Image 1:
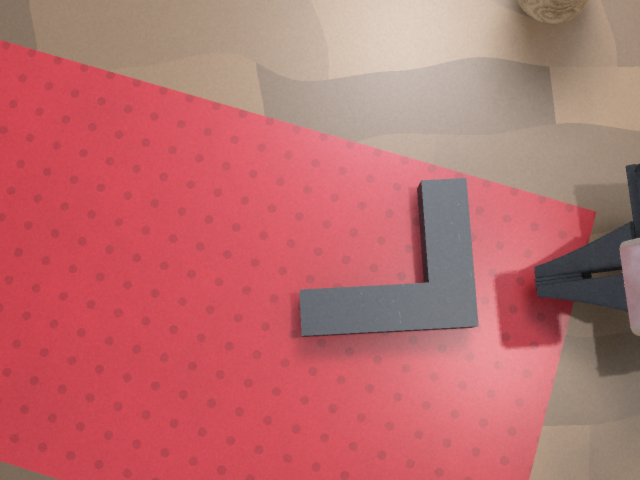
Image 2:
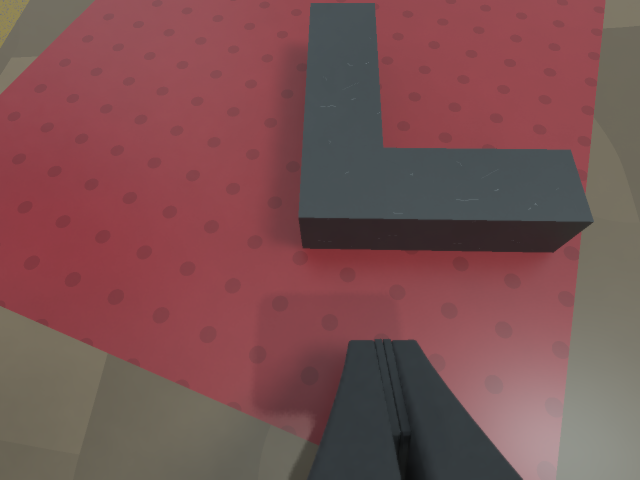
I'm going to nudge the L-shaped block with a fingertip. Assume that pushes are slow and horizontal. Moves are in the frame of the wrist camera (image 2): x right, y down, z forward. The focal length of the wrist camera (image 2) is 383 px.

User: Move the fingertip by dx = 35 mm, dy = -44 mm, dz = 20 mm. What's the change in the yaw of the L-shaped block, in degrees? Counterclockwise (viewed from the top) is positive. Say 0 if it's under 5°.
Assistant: 13

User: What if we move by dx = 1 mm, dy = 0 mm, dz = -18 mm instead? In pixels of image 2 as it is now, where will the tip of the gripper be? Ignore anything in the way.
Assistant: (399, 388)
